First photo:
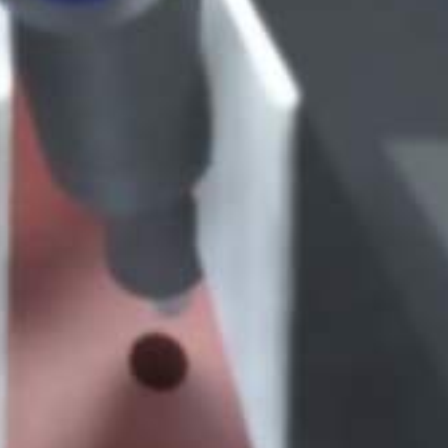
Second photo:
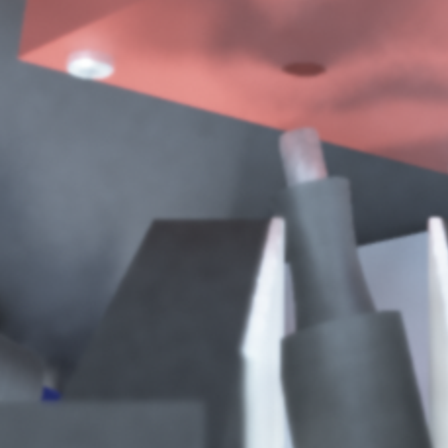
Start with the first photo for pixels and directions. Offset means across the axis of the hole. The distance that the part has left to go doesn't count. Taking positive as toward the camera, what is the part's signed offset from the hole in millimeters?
-2 mm

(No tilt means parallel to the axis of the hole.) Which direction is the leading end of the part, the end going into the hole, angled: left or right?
right
